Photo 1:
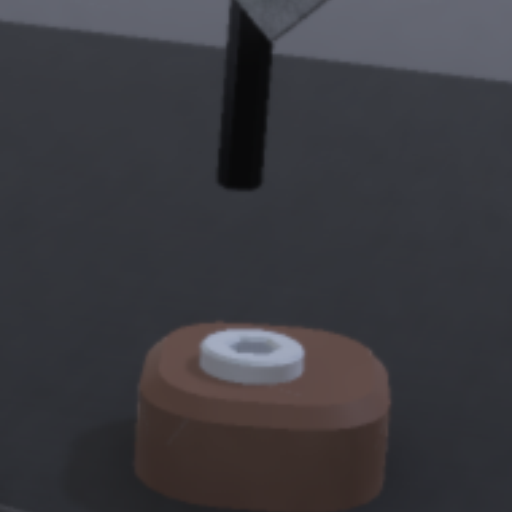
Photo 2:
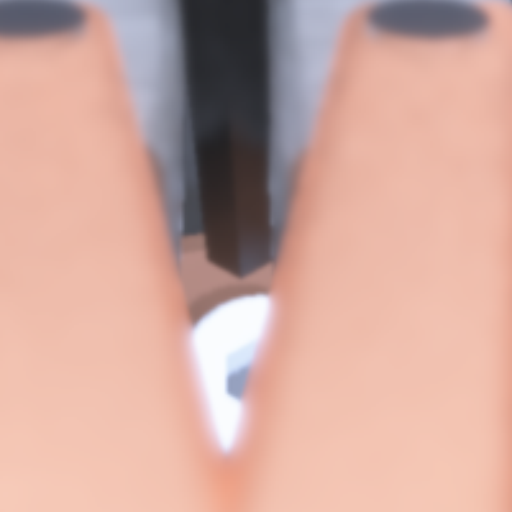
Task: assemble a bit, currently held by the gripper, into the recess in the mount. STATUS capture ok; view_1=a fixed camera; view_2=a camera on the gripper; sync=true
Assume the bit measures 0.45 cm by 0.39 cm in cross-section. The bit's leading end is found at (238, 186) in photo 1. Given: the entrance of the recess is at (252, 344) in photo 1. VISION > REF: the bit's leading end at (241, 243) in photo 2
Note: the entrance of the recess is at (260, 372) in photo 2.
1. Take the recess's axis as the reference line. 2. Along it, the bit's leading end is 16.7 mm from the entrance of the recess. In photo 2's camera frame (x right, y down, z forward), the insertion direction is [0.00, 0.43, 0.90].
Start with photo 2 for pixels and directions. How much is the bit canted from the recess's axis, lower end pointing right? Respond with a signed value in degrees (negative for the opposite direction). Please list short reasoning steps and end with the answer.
Lower end at (241, 243)
30 mm back along its center line: (225, 22)
If it were straight, that would be at (245, 20)
The difference has a component of 19.2 px left
At about 21.57 px/mm, that's 19.2 / 21.57 = 0.9 mm
Its back end leans asin(0.9 / 30) = 2° that way, so its lower end points right
Answer: 2

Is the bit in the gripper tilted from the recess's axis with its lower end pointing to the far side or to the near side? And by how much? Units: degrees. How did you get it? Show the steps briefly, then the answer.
Lower end at (241, 243)
30 mm back along its center line: (225, 22)
If it were straight, that would be at (245, 20)
The difference has a component of 2.1 px to the near side
At about 19.49 px/mm, that's 2.1 / 19.49 = 0.1 mm
Its back end leans asin(0.1 / 30) = 0° that way
Answer: 0 degrees

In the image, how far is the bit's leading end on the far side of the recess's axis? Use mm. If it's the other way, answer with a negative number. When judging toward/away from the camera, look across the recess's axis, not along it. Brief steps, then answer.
Photo 2: lower end at (241, 243), recess at (260, 372)
Photo 1: lower end at (238, 186), recess at (252, 344)
Let g be the gap along the axis, d the offset away from photo 2's camera, and s the offset to the right in photo 2
s ≈ -1.4 mm
In photo 2 it looks 7.3 mm out along the axis: 0.29 g + 0.96 d + 0.02 s = 7.3
In photo 1 it looks 15.4 mm out along the axis: 0.95 g + 0.01 d + 0.32 s = 15.4
Solving: g = 16.7 mm, d = 2.6 mm
Answer: 2.6

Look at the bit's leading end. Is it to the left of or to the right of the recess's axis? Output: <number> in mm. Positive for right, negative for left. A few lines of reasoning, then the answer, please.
Lower end at (241, 243), recess at (260, 372)
Gap along the axis ≈ 16.7 mm
Pushed straight in, it lands at (239, 333)
Its miss has a component of 22.6 px left
Scale that way ≈ 15.6 px/mm
Offset = 22.6 / 15.6 = 1.4 mm
Answer: -1.4
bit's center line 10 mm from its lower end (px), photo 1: (246, 89)
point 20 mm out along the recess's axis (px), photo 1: (267, 153)
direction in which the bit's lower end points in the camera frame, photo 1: [-0.08, 0.98, 0.20]
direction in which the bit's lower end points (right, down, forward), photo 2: [0.03, 0.43, 0.90]
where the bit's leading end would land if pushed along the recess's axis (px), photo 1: (226, 347)
